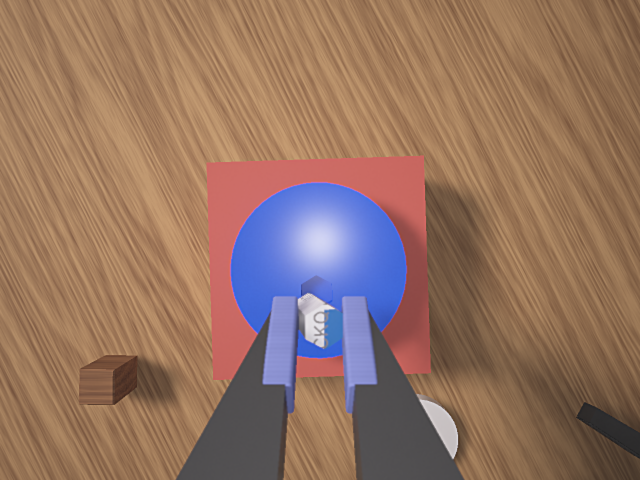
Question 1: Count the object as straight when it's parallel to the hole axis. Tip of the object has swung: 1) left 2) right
1

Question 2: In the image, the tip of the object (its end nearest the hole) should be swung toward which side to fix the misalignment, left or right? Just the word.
right

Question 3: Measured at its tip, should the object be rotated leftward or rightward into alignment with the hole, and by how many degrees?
Rightward, 12.0°

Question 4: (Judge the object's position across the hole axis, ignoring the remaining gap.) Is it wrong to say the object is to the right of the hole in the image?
Yes

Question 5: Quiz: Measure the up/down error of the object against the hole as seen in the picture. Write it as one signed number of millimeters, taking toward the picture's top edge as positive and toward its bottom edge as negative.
-2.8 mm
